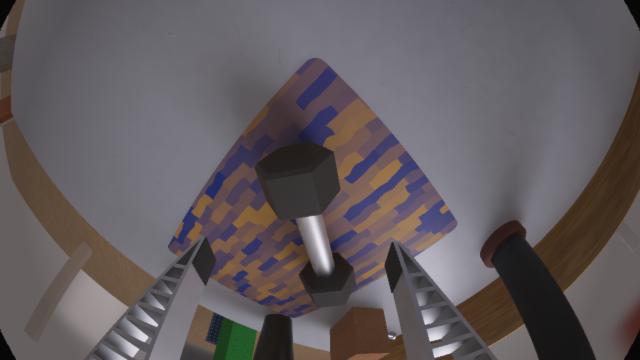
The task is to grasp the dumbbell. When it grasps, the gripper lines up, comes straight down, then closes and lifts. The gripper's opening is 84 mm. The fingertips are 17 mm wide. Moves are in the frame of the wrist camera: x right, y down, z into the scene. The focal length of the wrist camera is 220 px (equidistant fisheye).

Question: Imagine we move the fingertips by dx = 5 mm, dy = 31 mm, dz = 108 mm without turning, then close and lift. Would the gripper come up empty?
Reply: Yes

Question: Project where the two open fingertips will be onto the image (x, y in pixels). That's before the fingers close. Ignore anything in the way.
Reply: (270, 246) and (357, 247)
